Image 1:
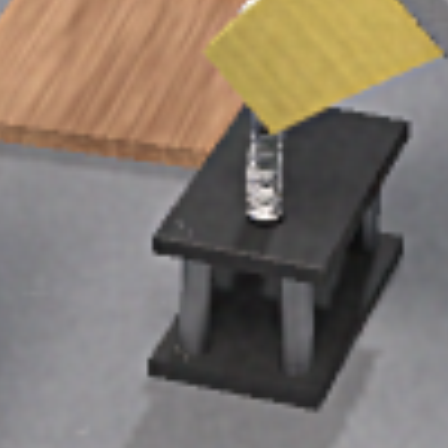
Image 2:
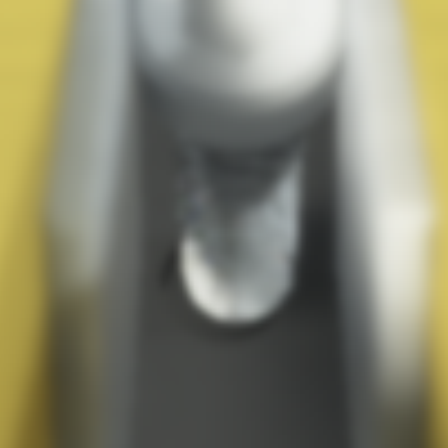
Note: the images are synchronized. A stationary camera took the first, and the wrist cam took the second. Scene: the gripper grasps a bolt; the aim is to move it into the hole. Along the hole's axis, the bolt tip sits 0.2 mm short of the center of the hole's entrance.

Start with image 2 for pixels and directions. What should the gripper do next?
Shift the bolt 0.7 mm to the left. Then guide it straight in.
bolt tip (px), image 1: (263, 212)
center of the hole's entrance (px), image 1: (265, 216)
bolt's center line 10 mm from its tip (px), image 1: (266, 153)
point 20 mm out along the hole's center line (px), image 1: (269, 97)
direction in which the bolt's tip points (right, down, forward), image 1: [-0.03, 0.94, 0.33]
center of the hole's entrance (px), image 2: (224, 281)
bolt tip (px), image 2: (239, 270)
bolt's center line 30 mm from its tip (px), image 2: (237, 46)
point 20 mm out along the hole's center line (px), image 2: (221, 148)
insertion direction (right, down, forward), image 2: [0.00, 0.34, 0.94]
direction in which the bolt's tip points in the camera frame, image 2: [0.00, 0.34, 0.94]
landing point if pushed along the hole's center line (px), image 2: (239, 271)
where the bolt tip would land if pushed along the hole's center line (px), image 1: (263, 213)
